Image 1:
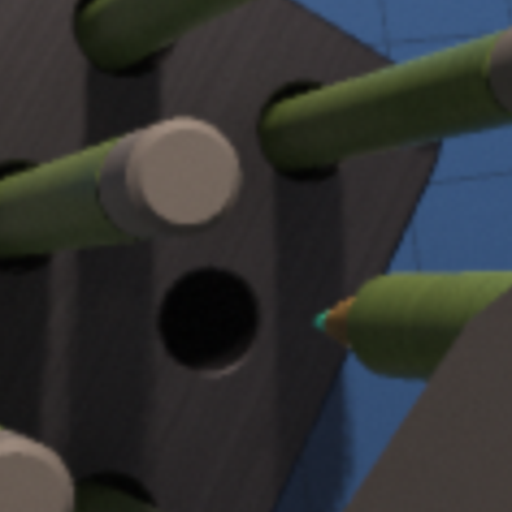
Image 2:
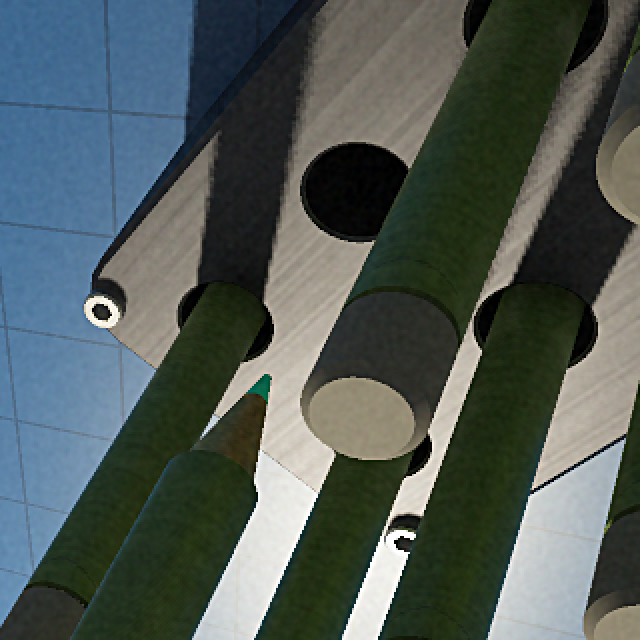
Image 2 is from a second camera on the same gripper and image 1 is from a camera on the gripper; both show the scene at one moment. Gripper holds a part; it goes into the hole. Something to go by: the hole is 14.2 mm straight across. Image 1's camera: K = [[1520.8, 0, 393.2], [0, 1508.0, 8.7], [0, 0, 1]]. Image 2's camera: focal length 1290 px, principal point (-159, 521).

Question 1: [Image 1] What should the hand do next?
It's lined up and straight, so guide it straight in.
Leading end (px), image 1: (318, 322)
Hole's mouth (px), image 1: (210, 321)
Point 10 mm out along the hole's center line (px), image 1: (233, 322)
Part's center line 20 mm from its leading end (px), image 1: (391, 325)
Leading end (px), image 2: (267, 377)
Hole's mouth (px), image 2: (357, 193)
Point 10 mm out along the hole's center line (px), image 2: (337, 231)
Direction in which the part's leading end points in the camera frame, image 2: [0.49, -0.65, 0.58]
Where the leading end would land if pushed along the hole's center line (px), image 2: (360, 197)
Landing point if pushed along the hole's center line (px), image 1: (206, 317)
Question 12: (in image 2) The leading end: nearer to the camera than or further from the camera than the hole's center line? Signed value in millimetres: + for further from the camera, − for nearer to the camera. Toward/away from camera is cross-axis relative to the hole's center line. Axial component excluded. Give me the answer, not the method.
0
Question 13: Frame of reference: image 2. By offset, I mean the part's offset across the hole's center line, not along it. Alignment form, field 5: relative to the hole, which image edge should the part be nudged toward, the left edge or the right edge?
Left edge
